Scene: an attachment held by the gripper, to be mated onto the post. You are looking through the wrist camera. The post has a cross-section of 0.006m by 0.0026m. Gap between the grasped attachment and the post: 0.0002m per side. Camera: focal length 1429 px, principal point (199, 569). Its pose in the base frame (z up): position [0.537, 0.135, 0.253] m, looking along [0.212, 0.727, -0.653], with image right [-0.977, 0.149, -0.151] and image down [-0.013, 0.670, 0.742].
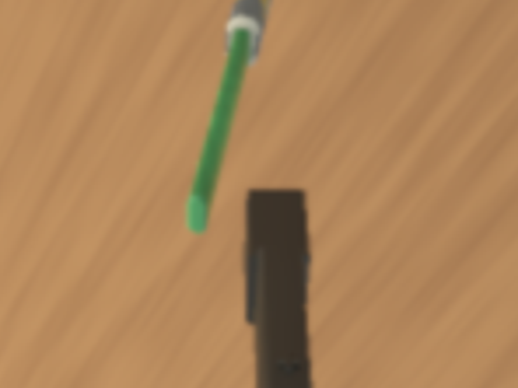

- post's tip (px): (196, 216)
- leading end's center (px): (273, 223)
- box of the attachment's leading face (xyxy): [243, 187, 305, 257]
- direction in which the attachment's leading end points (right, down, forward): [0.00, -0.77, 0.64]
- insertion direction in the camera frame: [0.15, -0.74, 0.65]
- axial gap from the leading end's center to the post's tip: 3.3 mm
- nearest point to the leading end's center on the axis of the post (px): (193, 230)
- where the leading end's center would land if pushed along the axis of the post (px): (276, 208)
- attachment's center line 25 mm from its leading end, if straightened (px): (248, 347)

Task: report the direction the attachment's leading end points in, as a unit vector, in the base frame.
[0.14, -0.05, -0.99]

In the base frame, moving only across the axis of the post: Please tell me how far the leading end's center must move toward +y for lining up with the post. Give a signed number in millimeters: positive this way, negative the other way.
+0.7

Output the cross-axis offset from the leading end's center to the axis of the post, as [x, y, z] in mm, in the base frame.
[10.8, 0.7, 0.0]

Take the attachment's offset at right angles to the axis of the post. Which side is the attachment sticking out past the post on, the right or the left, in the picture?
right

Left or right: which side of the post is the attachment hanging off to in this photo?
right

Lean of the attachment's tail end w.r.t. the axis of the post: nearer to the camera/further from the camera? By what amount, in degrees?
0 degrees

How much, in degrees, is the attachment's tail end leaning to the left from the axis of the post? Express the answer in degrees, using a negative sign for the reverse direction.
-9

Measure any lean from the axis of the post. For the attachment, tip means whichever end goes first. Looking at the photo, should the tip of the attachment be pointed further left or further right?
It should be pointed further right.

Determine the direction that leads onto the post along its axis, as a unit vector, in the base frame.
[0.00, 0.00, -1.00]

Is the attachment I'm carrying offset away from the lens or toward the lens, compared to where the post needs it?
It's offset toward the lens.

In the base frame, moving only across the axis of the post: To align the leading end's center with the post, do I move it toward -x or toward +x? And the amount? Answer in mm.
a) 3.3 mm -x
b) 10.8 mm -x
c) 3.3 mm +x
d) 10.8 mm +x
d
